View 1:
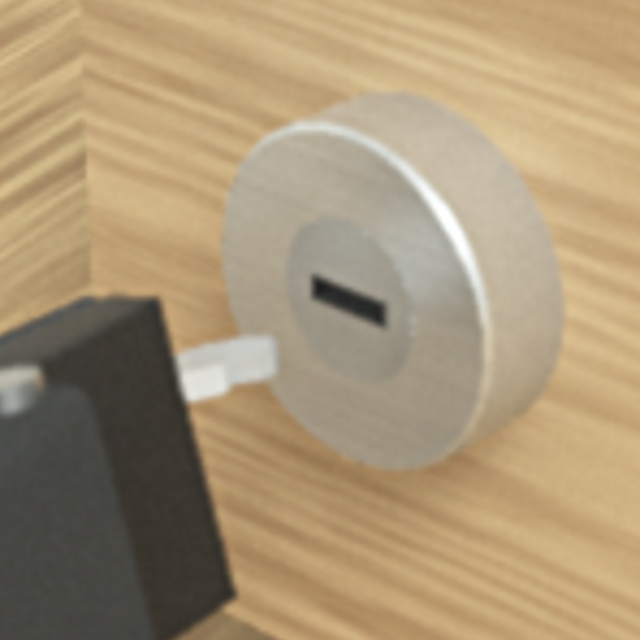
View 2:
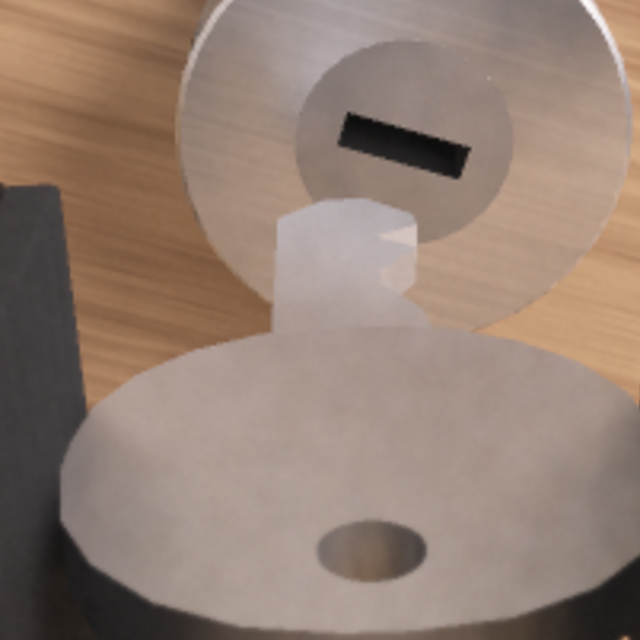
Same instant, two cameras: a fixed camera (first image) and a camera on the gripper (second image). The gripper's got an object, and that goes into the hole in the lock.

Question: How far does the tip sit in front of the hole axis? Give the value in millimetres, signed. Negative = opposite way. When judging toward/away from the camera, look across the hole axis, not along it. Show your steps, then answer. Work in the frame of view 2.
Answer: View 2: tip at (346, 216), hole at (403, 146)
View 1: tip at (264, 349), hole at (349, 301)
Let g be the gap along the axis, d the offset away from view 2's camera, and s the offset to the right in view 2
s ≈ -3.8 mm
In view 2 it looks 3.9 mm out along the axis: 0.38 g + 0.92 d + 0.05 s = 3.9
In view 1 it looks 7.8 mm out along the axis: 0.75 g + 0.19 d - 0.63 s = 7.8
Solving: g = 6.8 mm, d = 1.6 mm
Answer: -1.6
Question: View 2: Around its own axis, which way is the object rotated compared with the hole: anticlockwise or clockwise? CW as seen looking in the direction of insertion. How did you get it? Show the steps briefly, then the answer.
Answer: Across its tip, its midline runs from (326, 216) to (366, 215)
Matched to the hole, that would run from (327, 210) to (365, 221)
So it's rolled about 18° anticlockwise
Answer: anticlockwise
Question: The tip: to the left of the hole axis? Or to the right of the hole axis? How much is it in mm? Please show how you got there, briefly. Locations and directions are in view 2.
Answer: Tip at (346, 216), hole at (403, 146)
Gap along the axis ≈ 6.7 mm
Pushed straight in, it lands at (346, 172)
Its miss has a component of 58.4 px to the left
Scale that way ≈ 15.4 px/mm
Offset = 58.4 / 15.4 = 3.8 mm
Answer: 3.8 mm left
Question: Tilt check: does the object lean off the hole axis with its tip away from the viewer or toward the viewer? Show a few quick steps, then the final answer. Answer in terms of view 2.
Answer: Tip at (346, 216)
30 mm back along its center line: (363, 460)
If it were straight, that would be at (345, 511)
The difference has a component of 48.7 px toward the viewer
At about 19.4 px/mm, that's 48.7 / 19.4 = 2.5 mm
Its rear end leans asin(2.5 / 30) = 5° that way, so its tip points away from the viewer
Answer: away
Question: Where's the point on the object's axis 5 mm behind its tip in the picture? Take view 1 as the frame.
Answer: (221, 366)
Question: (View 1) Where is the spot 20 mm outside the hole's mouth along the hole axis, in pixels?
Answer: (172, 388)
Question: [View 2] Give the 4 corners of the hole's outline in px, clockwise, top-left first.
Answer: (347, 111), (471, 147), (459, 179), (336, 145)
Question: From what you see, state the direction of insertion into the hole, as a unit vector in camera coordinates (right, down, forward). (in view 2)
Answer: [0.00, -0.47, 0.88]
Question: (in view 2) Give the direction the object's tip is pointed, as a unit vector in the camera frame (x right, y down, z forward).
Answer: [-0.03, -0.39, 0.92]
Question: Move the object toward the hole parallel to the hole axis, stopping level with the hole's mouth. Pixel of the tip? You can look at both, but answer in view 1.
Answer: (321, 321)
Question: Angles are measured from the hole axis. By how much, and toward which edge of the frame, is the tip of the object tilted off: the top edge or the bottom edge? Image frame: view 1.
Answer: 4° toward the bottom edge
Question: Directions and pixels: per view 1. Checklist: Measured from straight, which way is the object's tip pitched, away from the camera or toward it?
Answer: The tip is pitched 3° away from the camera.
